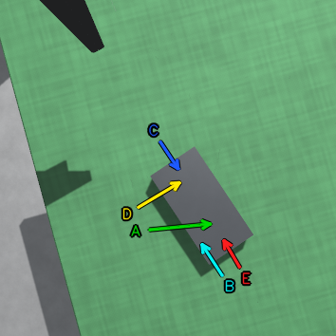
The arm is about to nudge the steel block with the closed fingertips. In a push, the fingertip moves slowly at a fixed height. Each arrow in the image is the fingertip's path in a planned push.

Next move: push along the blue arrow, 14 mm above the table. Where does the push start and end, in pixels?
From (160, 141) to (178, 168)

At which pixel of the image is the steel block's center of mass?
(201, 203)

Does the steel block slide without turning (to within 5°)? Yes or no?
Yes
